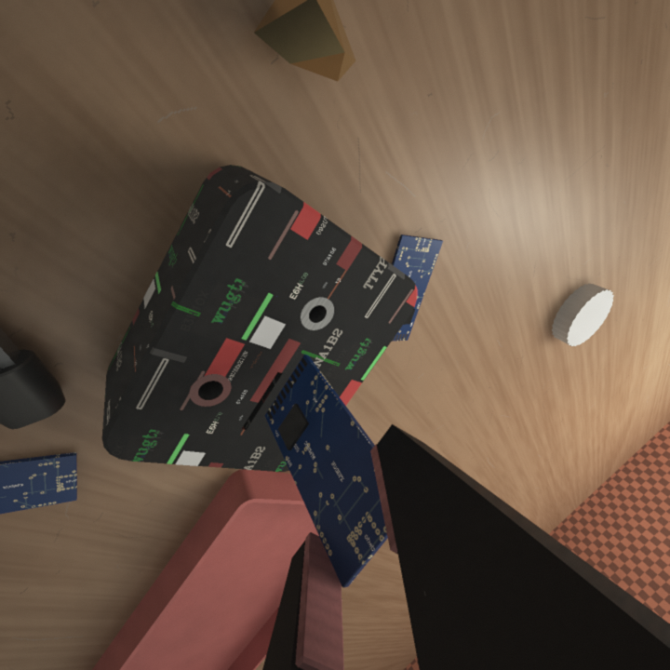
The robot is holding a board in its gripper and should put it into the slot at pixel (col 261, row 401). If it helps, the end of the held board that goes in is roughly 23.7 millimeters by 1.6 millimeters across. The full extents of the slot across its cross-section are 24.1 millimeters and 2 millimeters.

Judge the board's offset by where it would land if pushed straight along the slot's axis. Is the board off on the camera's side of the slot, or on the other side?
the camera's side
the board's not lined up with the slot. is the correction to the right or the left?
to the left
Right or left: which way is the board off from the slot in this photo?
It's off to the right.
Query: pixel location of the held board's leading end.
(286,385)
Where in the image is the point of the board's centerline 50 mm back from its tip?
(374,538)
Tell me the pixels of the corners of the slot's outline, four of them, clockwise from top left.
(277,371), (282,373), (246,430), (241,429)
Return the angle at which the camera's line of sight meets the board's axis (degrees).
44°
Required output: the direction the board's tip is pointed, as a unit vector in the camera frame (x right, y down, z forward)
[-0.45, -0.48, 0.75]
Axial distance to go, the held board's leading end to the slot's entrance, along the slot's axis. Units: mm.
7.3 mm
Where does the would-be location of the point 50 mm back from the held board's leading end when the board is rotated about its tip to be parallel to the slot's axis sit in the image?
(374,538)
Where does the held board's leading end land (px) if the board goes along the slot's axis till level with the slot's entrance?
(278,372)
